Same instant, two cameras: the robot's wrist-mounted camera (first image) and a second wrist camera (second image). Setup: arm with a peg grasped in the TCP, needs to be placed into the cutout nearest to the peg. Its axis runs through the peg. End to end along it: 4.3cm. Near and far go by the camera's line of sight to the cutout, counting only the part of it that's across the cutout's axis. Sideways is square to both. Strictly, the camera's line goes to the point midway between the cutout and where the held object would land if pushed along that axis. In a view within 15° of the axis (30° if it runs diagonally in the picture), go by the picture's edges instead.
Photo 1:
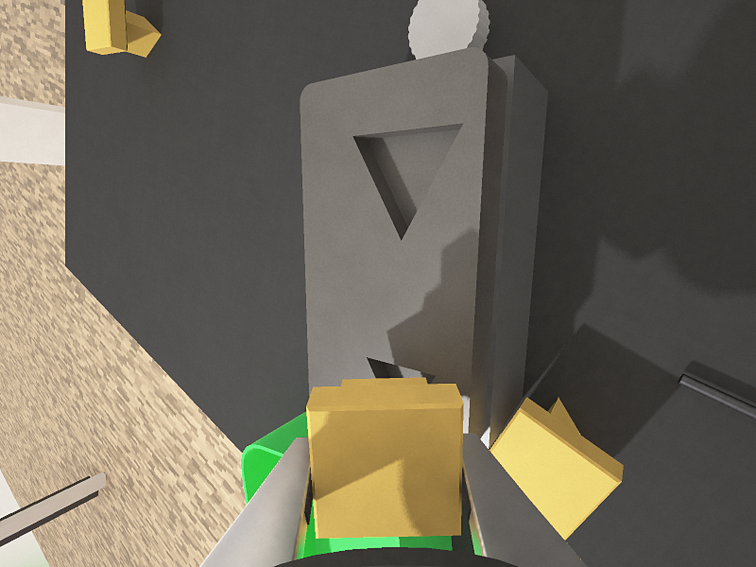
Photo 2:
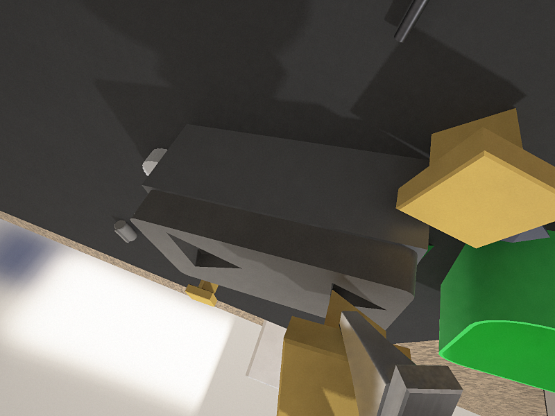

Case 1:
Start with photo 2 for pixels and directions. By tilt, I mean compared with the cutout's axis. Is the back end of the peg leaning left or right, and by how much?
Right, 2.1°
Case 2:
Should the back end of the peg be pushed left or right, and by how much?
Left, 2.1°
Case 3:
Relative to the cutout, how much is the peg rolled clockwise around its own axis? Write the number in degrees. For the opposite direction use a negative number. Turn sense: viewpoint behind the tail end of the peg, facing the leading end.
-1.6
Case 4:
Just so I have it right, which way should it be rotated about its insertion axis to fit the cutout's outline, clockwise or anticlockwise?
Clockwise
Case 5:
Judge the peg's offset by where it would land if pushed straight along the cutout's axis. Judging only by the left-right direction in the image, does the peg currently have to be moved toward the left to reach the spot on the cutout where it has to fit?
Yes
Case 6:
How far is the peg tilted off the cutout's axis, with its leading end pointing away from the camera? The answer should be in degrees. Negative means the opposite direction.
34.0
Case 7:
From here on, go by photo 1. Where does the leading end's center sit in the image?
[384, 400]
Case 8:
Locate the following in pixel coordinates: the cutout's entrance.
[398, 387]
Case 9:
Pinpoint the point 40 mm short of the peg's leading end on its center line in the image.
[386, 469]
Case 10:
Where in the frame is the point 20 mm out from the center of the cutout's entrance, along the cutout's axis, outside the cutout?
[370, 407]
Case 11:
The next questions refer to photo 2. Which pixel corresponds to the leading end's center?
[346, 320]
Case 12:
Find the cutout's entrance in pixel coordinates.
[348, 299]
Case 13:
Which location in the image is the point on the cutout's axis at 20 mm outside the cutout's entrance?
[340, 339]
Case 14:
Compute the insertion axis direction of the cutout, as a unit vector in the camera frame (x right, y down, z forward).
[0.32, -0.80, 0.51]
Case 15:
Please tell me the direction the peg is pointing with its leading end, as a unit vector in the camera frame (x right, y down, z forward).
[0.31, -0.35, 0.89]
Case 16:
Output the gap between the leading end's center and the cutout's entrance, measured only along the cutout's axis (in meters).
0.011 m
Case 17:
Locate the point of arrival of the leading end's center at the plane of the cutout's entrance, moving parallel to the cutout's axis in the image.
[350, 299]
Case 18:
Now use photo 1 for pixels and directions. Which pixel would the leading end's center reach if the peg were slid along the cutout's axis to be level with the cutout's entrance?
[398, 390]
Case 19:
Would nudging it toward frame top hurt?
No
